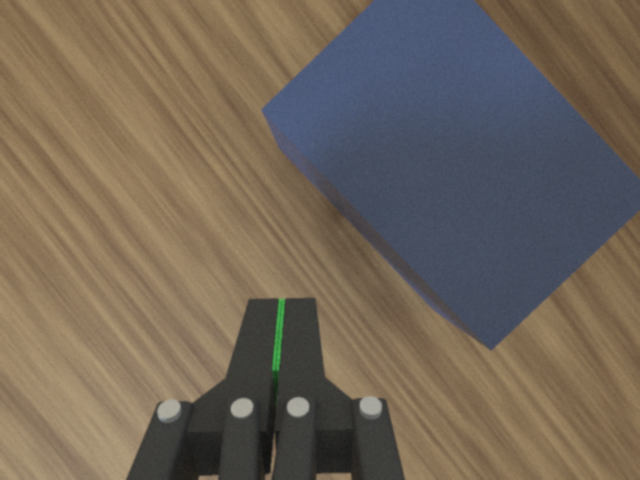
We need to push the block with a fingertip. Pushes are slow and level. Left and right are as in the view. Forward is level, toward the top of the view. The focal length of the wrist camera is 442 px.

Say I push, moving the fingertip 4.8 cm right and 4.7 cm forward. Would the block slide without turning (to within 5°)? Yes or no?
Yes
